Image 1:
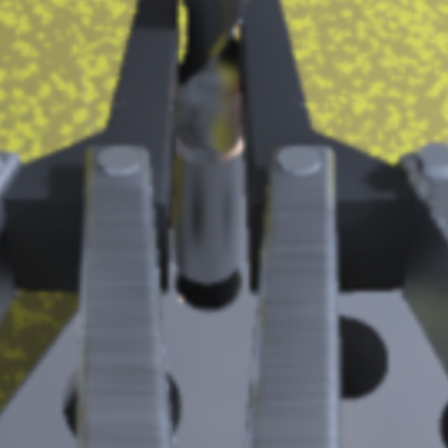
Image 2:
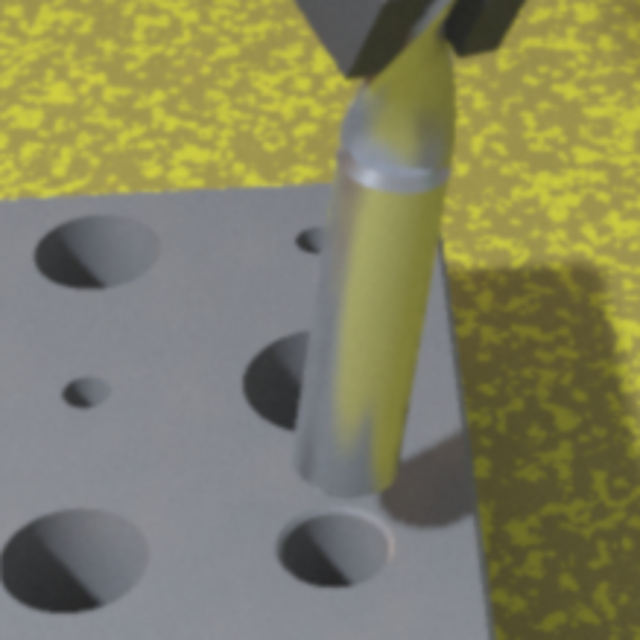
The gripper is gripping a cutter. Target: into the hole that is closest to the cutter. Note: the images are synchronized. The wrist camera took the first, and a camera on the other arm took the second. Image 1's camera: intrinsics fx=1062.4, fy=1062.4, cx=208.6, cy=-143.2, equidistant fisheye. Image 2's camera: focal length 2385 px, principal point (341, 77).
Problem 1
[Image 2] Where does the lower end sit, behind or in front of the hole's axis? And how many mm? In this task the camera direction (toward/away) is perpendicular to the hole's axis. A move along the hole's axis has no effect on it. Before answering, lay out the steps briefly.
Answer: Image 2: lower end at (343, 470), hole at (335, 546)
Image 1: lower end at (207, 256), hole at (206, 280)
Let g be the gap along the axis, d the offset away from image 2's camera, and s the offset to the right in image 2
s ≈ 1.4 mm
In image 2 it looks 9.0 mm out along the axis: 0.73 g + 0.68 d = 9.0
In image 1 it looks 4.4 mm out along the axis: 0.43 g - 0.89 d + 0.17 s = 4.4
Solving: g = 11.5 mm, d = 0.9 mm
So: behind, 0.9 mm
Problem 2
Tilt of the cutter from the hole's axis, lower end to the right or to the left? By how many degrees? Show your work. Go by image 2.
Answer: Lower end at (343, 470)
50 mm back along its center line: (400, 118)
If it were straight, that would be at (329, 126)
The difference has a component of 71.6 px to the right
At about 9.06 px/mm, that's 71.6 / 9.06 = 7.9 mm
Its back end leans asin(7.9 / 50) = 9° that way, so its lower end points to the left
So: left, 9 degrees
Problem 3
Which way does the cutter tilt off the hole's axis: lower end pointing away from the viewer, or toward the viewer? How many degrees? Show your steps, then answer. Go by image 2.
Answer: If it were straight, the cutter would be seen about 49° from end-on
It's seen about 52° from end-on
Its back end leans 52 - 49 = 3° away from the viewer, so its lower end points toward the viewer
So: toward, 3 degrees
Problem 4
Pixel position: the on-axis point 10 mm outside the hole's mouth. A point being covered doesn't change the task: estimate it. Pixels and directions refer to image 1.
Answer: (214, 260)
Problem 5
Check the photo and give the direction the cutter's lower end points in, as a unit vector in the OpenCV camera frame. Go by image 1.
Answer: [0.00, 0.75, 0.66]
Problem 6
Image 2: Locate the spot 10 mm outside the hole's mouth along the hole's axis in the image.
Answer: (332, 485)
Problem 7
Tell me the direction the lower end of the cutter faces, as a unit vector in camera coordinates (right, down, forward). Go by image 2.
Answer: [-0.13, 0.87, 0.49]
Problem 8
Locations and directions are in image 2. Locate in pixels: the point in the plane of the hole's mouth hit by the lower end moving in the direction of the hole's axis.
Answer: (346, 540)
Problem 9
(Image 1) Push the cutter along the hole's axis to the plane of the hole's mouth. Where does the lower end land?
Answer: (198, 279)
